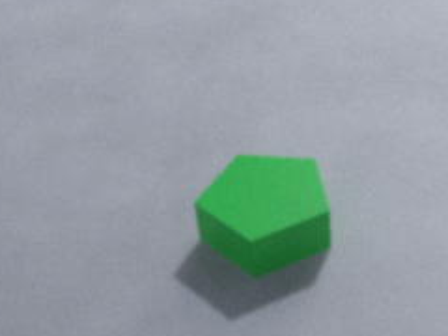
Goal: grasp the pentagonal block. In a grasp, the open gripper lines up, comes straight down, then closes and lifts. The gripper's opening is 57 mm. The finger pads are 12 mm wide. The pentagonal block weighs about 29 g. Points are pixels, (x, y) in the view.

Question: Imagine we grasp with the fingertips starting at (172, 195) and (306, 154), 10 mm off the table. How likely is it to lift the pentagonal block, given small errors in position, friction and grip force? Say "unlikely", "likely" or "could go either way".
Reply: unlikely
